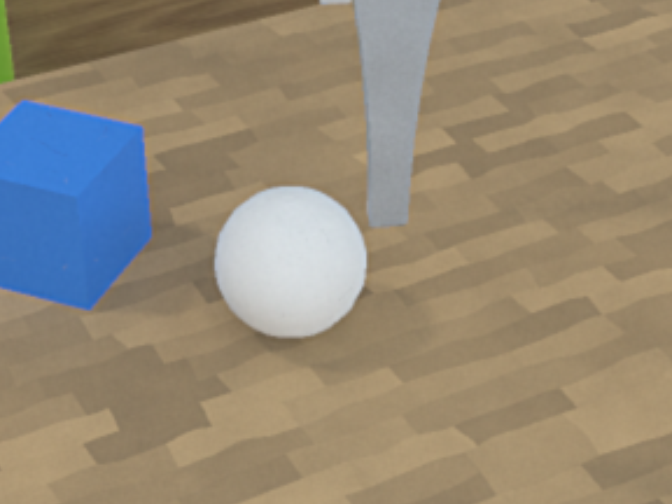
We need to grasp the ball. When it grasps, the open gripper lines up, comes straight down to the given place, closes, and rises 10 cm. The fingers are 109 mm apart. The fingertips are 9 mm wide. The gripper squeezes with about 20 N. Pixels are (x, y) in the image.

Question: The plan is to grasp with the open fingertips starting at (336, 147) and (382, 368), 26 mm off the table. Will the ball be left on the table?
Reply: Yes
